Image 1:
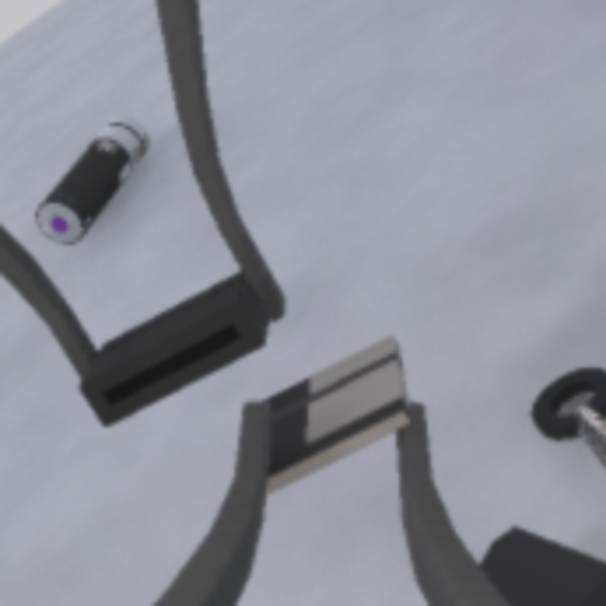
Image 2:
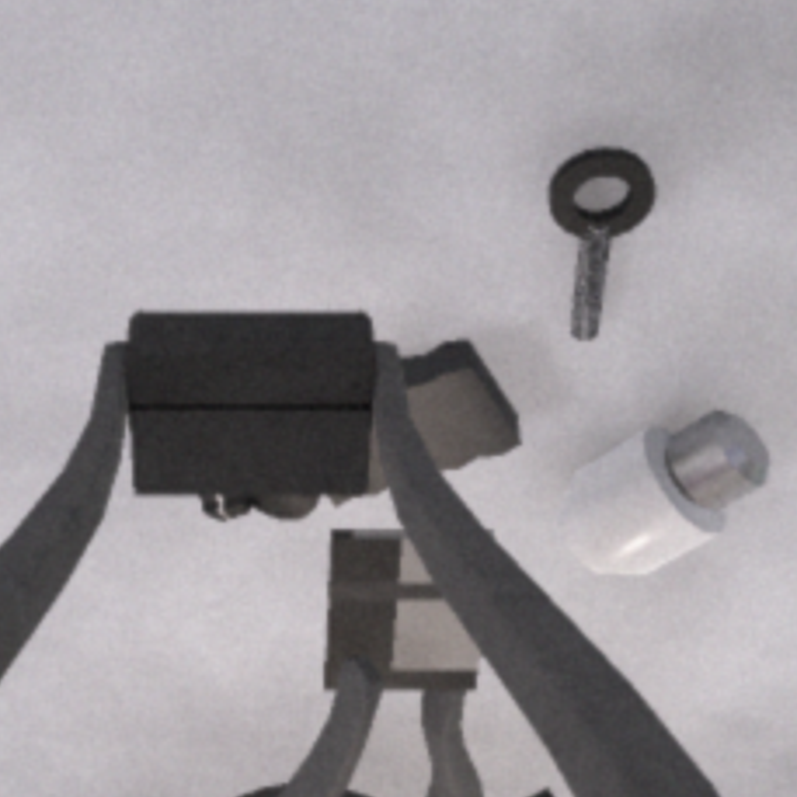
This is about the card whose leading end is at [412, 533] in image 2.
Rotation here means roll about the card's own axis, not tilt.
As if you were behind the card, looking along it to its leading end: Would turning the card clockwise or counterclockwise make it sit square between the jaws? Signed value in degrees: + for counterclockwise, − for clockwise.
-29

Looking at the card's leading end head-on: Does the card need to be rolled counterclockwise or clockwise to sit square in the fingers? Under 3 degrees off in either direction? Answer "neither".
Counterclockwise

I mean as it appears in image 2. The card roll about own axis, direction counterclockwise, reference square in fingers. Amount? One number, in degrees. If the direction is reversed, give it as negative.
-29
